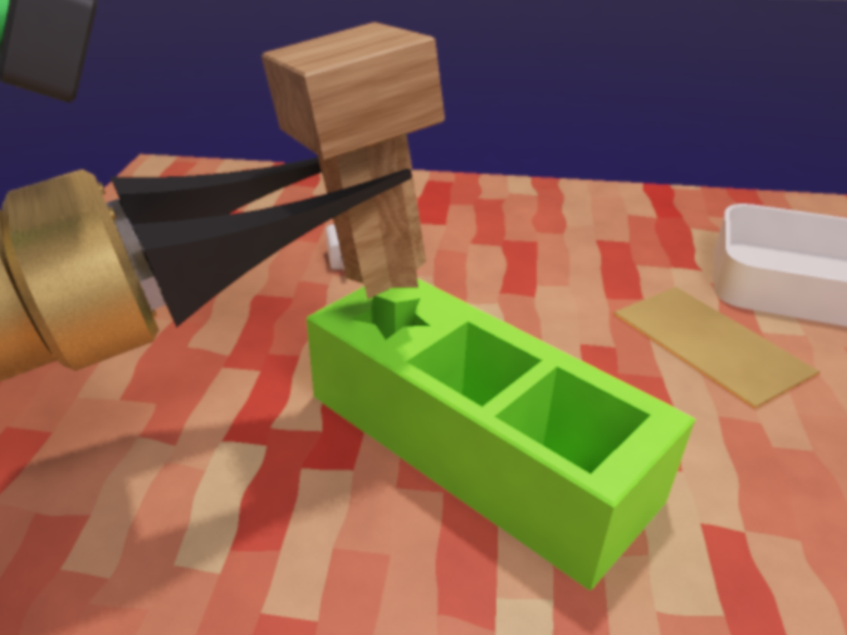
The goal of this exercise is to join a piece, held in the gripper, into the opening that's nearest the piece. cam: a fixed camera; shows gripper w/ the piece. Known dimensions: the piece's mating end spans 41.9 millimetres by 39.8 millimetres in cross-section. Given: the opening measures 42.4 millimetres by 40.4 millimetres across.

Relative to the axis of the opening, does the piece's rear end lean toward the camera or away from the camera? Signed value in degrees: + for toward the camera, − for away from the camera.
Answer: -3

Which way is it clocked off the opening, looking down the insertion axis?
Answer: Clockwise

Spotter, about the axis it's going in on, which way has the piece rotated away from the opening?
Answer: Clockwise

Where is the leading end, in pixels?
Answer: (388, 278)

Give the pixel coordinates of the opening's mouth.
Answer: (392, 315)

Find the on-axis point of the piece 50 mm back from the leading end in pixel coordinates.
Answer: (370, 185)

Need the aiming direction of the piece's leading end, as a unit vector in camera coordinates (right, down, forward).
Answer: [0.16, 0.81, 0.57]

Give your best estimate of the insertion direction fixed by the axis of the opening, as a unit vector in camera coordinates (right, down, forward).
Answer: [0.00, 0.79, 0.61]

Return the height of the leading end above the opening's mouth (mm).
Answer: 21.4 mm

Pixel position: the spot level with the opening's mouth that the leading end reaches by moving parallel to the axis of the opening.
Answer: (388, 313)

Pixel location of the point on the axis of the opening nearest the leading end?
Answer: (392, 280)
